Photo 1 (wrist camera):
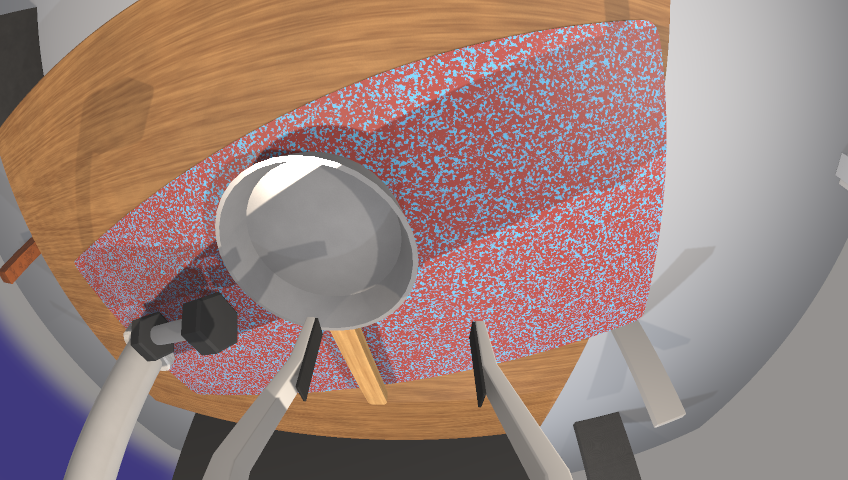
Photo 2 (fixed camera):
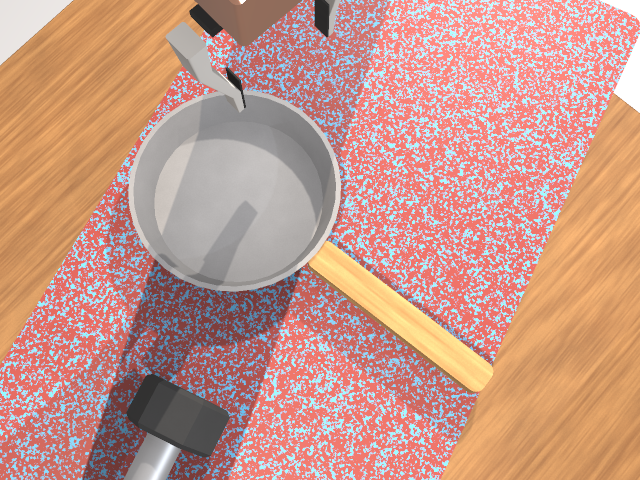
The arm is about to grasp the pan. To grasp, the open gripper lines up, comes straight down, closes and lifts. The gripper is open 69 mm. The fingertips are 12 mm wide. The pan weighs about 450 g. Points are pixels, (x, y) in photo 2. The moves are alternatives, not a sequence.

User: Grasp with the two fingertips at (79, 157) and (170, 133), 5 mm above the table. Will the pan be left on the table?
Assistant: Yes

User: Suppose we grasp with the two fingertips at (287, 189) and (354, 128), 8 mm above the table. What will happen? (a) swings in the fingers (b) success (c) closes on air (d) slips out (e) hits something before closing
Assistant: a
